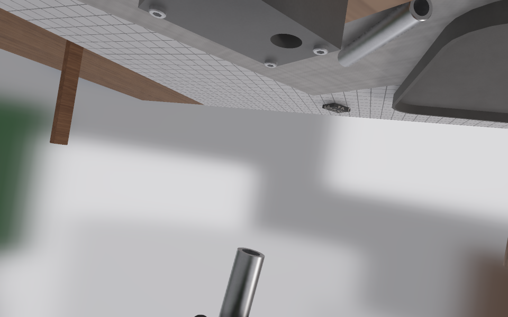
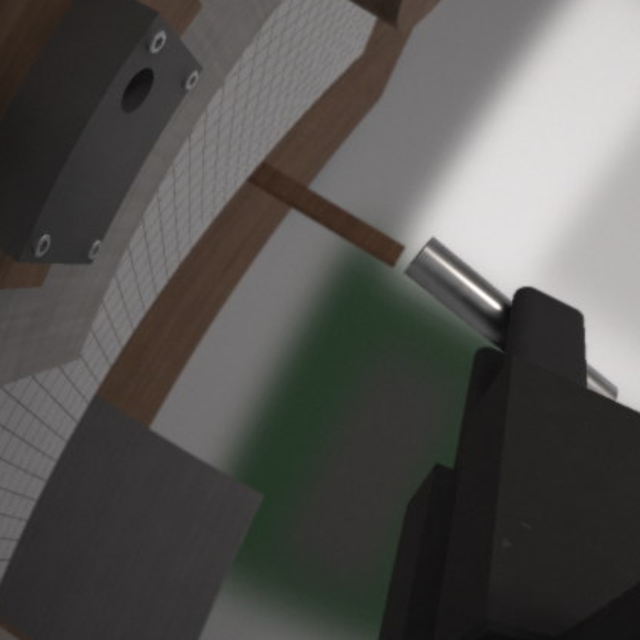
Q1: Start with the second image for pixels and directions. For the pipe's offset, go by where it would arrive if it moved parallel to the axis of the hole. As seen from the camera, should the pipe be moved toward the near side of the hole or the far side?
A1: near

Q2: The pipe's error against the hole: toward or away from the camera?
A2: Away

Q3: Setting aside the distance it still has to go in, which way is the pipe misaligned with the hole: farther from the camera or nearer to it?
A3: Farther

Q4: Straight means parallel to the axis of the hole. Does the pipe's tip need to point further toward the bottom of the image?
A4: Yes

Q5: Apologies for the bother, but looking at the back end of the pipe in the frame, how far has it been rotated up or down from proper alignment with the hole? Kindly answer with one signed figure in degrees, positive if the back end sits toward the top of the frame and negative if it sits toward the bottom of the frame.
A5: -8°

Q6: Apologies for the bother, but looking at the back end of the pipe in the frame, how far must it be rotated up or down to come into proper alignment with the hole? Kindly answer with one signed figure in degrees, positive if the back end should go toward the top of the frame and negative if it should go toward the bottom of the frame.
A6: +8°

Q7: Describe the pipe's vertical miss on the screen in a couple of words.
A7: Too far up

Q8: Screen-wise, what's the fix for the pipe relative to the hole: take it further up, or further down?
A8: Take it further down on the screen.

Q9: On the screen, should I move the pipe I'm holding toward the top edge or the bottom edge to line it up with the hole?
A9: bottom
